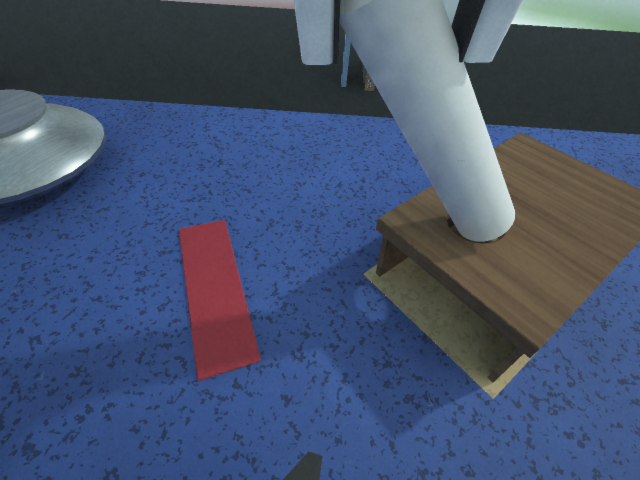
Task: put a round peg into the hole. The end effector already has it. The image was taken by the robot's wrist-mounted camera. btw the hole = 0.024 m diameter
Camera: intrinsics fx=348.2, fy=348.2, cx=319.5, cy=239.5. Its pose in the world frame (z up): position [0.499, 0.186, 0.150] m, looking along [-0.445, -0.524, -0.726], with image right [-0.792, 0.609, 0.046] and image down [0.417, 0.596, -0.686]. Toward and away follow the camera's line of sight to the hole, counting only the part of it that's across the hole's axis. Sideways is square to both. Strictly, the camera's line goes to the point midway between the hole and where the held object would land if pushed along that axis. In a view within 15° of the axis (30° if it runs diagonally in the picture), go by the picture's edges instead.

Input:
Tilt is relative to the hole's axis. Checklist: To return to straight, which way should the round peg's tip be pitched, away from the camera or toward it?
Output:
The tip should be pitched 21.9° toward the camera.

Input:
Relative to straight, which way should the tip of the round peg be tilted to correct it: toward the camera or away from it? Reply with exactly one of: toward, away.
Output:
toward

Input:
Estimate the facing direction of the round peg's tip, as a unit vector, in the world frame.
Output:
[-0.52, 0.30, -0.80]

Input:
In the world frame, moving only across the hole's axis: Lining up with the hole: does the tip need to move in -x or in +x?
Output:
-x

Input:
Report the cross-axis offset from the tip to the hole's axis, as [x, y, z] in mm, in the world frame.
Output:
[-2.5, -3.8, 0.2]

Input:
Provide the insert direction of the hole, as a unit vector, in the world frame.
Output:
[-0.07, 0.00, -1.00]

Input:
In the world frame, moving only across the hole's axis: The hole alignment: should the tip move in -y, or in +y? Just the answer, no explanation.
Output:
-y

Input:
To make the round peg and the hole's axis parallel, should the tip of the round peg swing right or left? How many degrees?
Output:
Left, 26.1°

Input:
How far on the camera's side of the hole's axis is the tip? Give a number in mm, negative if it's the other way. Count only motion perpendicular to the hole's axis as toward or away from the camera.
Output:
+4

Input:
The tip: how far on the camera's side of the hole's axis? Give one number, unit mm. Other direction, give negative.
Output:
+4
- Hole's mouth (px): x=475, y=221
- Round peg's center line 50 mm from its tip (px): x=446, y=134
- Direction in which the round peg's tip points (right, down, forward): [0.56, 0.51, 0.65]
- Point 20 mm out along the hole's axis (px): x=491, y=186
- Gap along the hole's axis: 7 mm
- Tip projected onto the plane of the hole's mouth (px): x=479, y=228
